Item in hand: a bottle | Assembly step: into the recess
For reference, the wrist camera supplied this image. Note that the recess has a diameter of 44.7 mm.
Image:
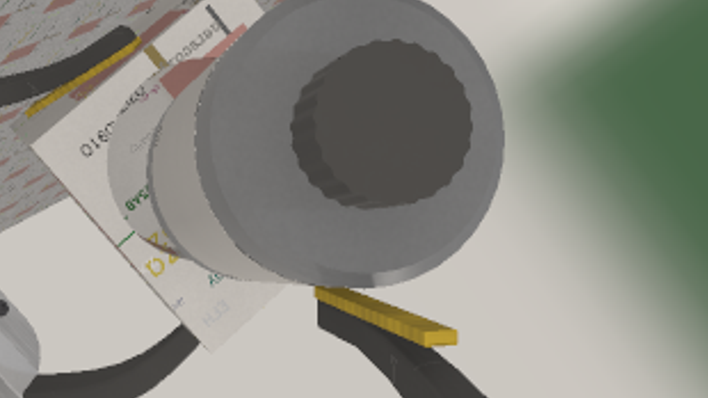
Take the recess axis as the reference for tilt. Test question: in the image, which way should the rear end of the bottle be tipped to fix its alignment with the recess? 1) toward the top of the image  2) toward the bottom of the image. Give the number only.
2
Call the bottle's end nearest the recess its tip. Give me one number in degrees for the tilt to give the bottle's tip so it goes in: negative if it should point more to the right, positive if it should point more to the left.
+4°
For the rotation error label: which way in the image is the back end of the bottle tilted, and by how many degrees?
Left, 4°
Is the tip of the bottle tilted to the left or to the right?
The tip is tilted to the right.
